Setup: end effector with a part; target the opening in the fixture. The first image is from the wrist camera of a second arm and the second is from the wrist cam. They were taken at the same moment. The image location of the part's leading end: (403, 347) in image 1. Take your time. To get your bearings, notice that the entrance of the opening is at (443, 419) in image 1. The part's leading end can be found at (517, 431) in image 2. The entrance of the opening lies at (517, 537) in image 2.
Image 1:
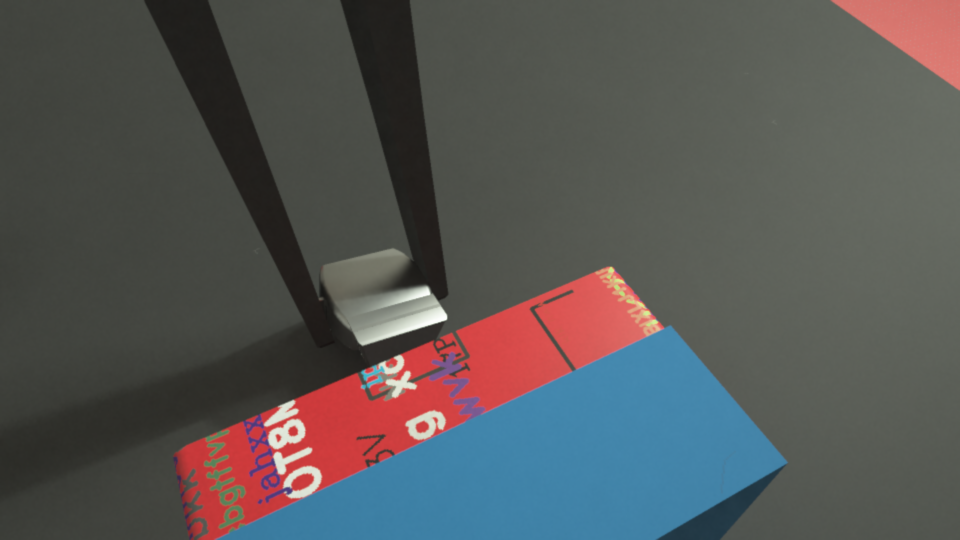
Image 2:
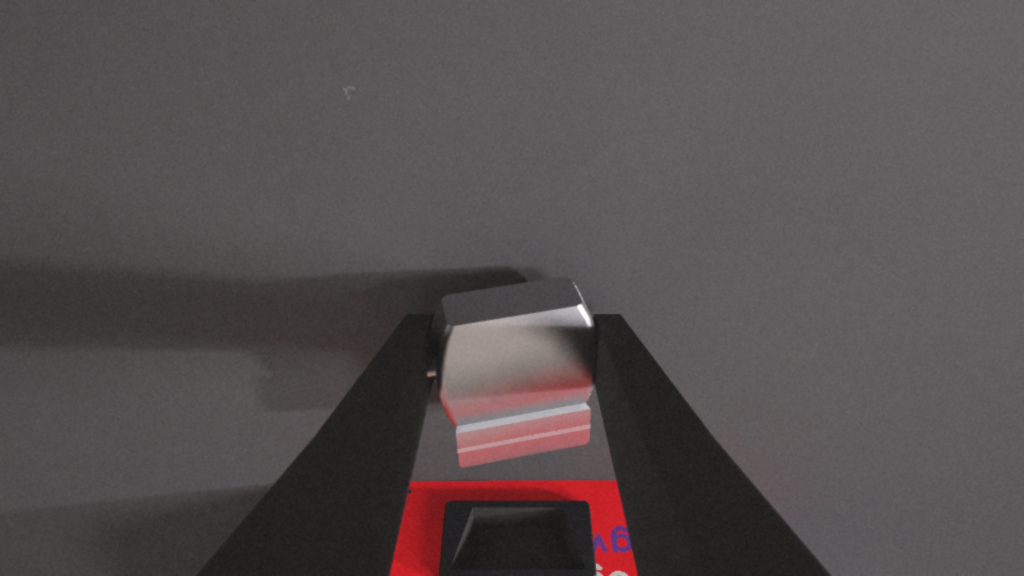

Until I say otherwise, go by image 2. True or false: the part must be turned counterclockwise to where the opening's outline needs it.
False
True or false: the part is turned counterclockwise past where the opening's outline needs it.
True
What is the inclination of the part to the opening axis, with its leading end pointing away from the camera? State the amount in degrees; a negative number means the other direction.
0
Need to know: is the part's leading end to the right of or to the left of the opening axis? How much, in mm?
0.1 mm right
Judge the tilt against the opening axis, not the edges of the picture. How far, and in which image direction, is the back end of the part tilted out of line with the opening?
2° to the left
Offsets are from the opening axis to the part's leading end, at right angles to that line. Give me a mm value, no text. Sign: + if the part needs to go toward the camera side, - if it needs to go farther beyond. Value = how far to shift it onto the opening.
5.8
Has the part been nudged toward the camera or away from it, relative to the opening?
Away from it
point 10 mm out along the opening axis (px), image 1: (428, 389)
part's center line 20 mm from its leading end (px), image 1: (377, 301)
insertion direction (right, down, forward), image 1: [0.45, 0.68, -0.58]
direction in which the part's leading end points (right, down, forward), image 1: [0.48, 0.67, -0.57]
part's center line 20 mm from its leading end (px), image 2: (514, 363)
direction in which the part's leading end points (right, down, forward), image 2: [0.04, 0.81, 0.58]
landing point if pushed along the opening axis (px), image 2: (517, 517)
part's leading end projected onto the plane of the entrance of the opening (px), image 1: (444, 428)
